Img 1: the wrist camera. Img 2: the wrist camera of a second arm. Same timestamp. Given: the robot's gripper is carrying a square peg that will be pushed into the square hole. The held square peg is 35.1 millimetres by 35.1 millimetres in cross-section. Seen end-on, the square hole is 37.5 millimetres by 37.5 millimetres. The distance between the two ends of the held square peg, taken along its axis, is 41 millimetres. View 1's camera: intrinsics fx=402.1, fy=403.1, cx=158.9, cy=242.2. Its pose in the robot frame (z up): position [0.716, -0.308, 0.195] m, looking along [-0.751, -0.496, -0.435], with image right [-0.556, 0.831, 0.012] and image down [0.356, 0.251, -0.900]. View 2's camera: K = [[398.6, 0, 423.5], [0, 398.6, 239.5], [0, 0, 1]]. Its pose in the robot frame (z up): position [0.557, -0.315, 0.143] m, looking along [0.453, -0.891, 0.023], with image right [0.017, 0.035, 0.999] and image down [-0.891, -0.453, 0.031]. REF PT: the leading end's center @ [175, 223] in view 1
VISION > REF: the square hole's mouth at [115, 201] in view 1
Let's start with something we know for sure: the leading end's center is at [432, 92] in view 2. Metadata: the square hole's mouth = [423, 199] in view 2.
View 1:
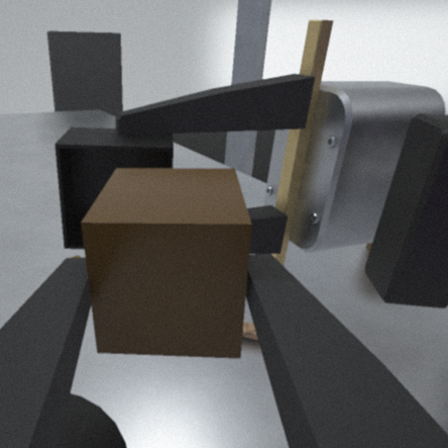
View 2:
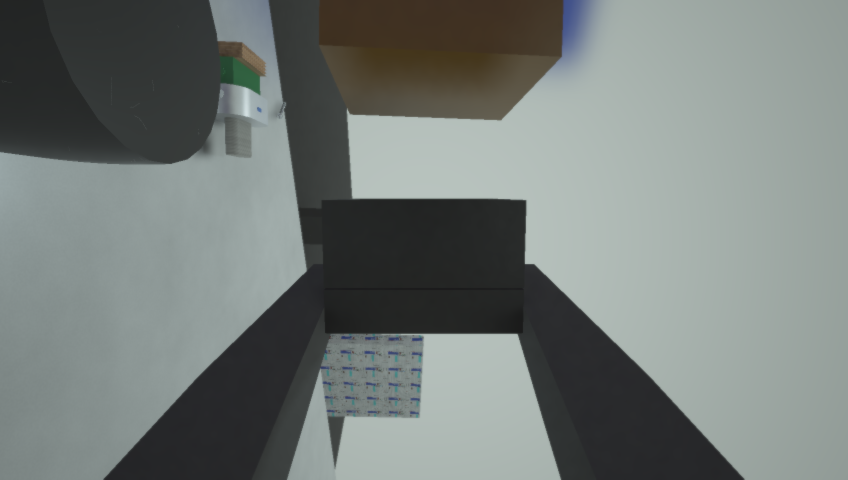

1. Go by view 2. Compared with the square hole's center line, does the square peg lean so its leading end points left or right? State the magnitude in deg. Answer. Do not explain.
left, 1 degree
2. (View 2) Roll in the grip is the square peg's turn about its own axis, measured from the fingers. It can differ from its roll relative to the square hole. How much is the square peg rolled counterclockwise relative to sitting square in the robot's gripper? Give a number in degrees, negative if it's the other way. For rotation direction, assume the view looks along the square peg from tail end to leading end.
0
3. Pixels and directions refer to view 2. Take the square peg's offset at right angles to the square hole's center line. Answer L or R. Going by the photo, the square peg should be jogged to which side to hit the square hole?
L
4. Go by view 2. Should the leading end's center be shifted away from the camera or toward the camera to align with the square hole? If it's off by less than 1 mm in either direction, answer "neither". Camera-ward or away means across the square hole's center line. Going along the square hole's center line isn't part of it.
away
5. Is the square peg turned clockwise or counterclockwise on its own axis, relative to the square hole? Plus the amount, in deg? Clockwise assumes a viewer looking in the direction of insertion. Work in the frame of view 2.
counterclockwise, 3 degrees
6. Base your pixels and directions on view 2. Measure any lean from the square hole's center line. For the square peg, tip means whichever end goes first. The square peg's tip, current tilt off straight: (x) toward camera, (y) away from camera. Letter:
x
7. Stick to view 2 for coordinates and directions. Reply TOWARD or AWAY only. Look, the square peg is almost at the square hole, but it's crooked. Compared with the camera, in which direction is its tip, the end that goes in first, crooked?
TOWARD
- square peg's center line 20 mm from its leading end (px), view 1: [171, 252]
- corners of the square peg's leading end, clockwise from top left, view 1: [116, 168], [235, 168], [229, 272], [123, 270]
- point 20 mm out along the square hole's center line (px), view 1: [108, 225]
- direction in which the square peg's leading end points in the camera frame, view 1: [0.09, -0.44, 0.89]
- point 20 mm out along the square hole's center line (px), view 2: [423, 115]
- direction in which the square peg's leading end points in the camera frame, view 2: [-0.02, 1.00, 0.03]
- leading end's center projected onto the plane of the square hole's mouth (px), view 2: [432, 199]
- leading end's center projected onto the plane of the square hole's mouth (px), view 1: [173, 199]
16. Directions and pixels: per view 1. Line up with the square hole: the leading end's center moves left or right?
left
